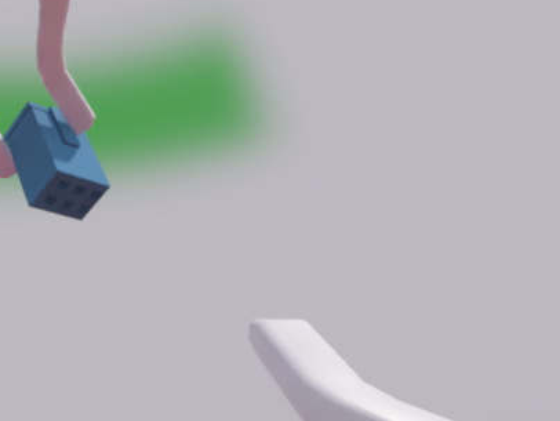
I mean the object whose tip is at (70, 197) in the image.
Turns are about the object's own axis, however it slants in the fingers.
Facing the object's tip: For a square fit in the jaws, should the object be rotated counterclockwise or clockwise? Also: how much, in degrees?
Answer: 28° clockwise
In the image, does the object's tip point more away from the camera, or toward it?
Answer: toward
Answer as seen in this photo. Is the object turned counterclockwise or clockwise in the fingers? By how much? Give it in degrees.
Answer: 28° counterclockwise
